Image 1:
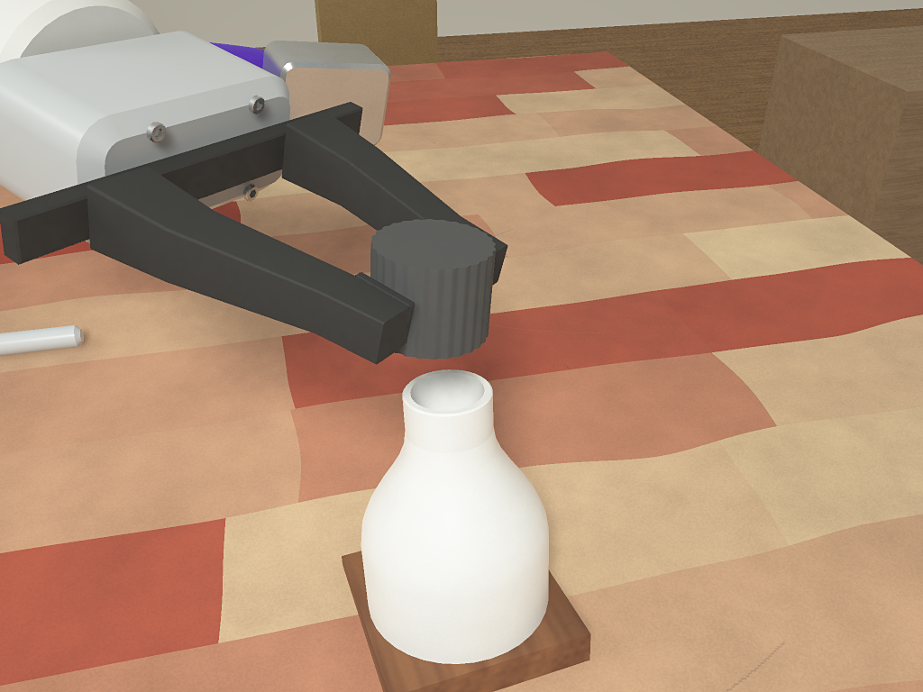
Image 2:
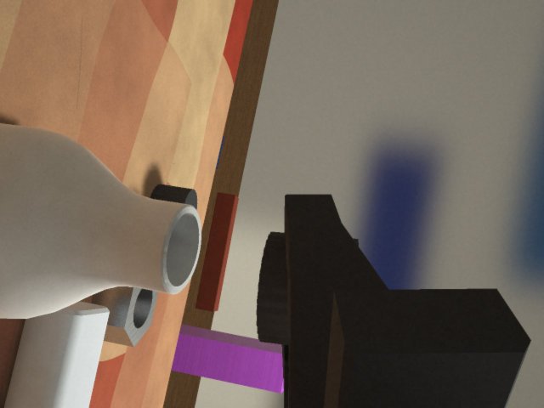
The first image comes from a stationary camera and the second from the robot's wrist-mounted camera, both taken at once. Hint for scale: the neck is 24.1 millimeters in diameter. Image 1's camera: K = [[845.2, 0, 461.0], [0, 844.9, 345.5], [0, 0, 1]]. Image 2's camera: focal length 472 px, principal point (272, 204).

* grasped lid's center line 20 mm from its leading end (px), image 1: (433, 254)
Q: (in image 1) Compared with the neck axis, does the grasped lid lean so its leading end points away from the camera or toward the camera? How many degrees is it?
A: away, 3 degrees
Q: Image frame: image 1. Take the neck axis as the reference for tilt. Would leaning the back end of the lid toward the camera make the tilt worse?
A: Yes
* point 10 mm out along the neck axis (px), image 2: (219, 255)
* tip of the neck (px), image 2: (183, 249)
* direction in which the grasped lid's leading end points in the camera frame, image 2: [-0.99, -0.07, 0.15]
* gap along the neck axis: 23 mm
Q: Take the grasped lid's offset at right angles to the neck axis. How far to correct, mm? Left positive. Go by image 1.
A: -4 mm
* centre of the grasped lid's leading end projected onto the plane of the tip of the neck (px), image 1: (434, 407)
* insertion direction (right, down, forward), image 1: [0.04, 0.89, 0.46]
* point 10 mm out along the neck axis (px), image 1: (445, 357)
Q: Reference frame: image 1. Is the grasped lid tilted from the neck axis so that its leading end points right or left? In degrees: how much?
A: left, 5 degrees
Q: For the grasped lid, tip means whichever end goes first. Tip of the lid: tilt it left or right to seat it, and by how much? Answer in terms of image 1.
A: Right by 5°
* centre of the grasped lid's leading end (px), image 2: (267, 285)
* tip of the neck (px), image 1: (447, 390)
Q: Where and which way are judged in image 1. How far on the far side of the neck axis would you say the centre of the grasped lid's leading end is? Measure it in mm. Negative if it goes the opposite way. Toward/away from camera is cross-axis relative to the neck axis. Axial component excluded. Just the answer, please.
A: -8
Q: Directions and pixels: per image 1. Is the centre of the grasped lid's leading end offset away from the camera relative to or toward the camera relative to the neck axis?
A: toward
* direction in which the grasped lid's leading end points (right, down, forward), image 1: [-0.06, 0.86, 0.51]
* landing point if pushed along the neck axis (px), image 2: (189, 271)
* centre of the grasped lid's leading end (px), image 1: (429, 328)
